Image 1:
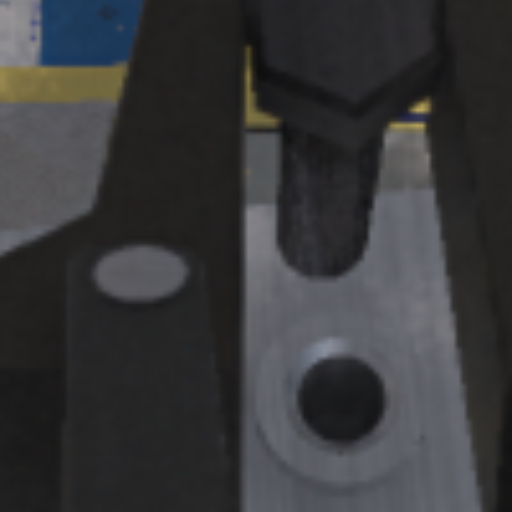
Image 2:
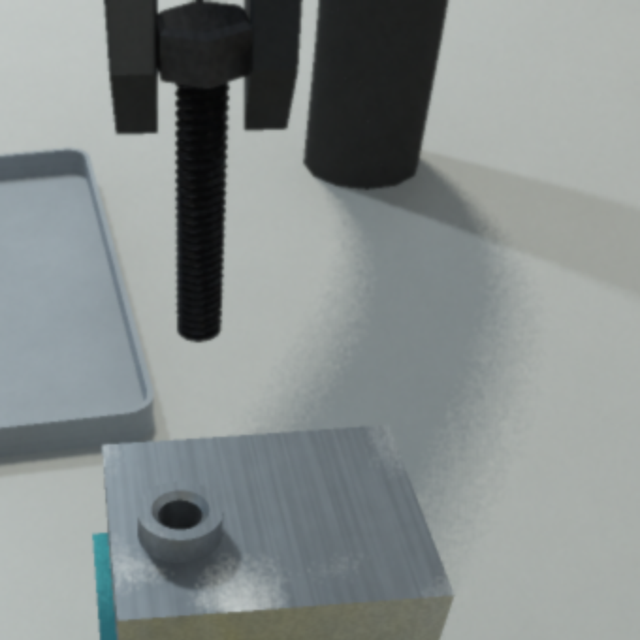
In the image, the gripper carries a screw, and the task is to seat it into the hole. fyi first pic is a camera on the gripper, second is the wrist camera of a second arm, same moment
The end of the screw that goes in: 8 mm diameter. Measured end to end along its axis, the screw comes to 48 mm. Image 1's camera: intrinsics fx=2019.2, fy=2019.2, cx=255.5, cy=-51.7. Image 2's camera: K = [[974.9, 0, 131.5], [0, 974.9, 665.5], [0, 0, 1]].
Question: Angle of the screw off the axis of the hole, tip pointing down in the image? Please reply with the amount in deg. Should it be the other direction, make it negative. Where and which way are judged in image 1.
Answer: 0
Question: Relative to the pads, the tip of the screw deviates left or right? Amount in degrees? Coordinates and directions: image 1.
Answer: 0 degrees
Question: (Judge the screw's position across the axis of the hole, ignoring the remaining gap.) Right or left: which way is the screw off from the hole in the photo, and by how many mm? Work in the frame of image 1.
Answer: Left, 2.8 mm
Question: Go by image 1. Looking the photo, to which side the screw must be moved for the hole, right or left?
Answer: Right
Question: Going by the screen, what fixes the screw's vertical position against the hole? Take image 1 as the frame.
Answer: Bring it lower
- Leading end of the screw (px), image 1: (322, 237)
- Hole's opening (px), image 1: (342, 395)
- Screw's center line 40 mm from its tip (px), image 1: (339, 58)
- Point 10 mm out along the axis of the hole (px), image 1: (344, 371)
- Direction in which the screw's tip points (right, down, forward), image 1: [0.00, 0.44, 0.90]
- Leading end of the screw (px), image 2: (198, 330)
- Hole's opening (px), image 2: (180, 509)
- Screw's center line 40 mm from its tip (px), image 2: (202, 77)
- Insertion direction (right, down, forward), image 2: [0.03, 0.63, 0.78]
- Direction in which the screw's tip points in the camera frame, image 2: [0.04, 0.63, 0.78]
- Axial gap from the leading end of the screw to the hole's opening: 44.1 mm
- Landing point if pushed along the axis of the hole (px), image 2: (193, 519)
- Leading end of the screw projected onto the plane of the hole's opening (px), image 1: (315, 365)
